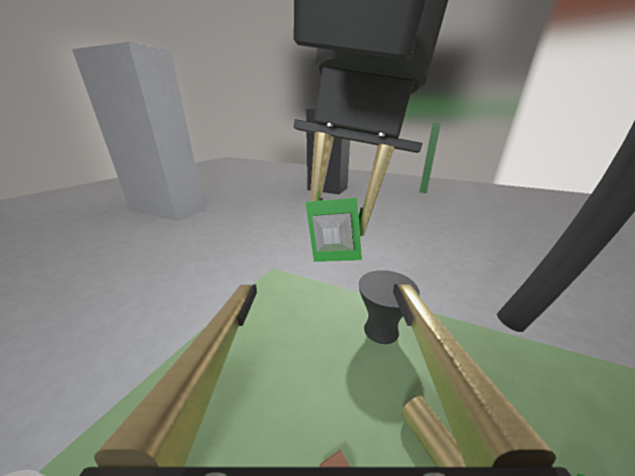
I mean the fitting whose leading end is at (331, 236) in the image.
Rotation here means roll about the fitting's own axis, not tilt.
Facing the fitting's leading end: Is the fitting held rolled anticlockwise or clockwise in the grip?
anticlockwise
